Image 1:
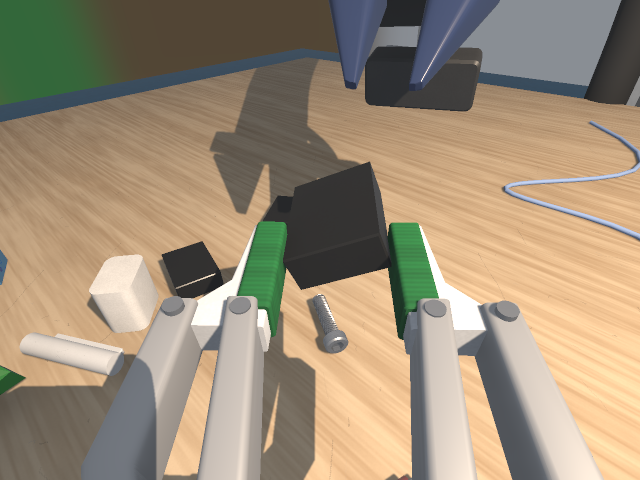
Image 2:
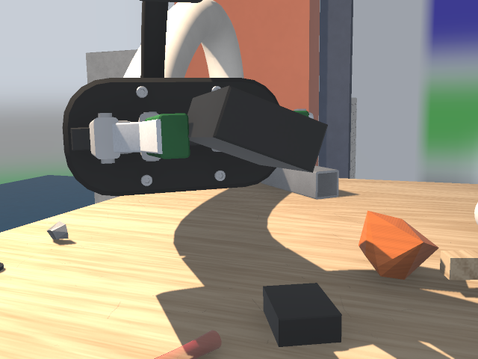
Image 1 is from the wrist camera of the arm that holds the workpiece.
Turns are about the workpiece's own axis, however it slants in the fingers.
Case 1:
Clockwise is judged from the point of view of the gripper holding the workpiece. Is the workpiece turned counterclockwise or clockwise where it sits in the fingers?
counterclockwise
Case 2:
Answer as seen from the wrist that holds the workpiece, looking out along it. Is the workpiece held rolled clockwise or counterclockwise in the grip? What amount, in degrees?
21° counterclockwise
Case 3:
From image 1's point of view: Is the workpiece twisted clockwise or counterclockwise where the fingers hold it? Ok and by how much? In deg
21° counterclockwise
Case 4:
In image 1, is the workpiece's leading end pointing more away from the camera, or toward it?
away
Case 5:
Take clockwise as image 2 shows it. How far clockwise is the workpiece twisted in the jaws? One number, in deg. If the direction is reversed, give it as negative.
21
